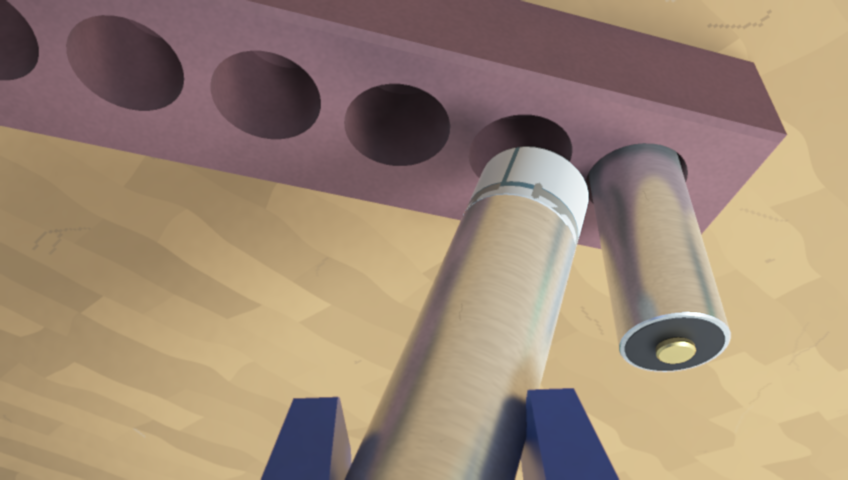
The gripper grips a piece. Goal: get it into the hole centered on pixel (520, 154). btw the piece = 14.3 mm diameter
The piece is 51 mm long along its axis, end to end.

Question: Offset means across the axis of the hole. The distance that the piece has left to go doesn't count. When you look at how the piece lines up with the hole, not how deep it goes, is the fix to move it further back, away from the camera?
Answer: Yes
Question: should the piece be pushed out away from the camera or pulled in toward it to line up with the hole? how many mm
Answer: pushed out away from the camera, 8.9 mm
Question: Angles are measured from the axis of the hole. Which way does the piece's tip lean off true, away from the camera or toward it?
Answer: Away
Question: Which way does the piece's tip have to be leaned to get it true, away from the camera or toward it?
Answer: Toward
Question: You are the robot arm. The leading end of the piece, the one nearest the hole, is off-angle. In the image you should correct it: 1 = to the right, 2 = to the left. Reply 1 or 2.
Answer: 2
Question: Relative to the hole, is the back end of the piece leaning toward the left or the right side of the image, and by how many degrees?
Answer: Toward the left side, 16 degrees
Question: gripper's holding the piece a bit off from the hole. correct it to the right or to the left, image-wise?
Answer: to the left
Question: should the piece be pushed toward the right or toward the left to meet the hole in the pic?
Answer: toward the left
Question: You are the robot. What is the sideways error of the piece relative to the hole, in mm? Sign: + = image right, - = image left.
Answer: +1.4 mm
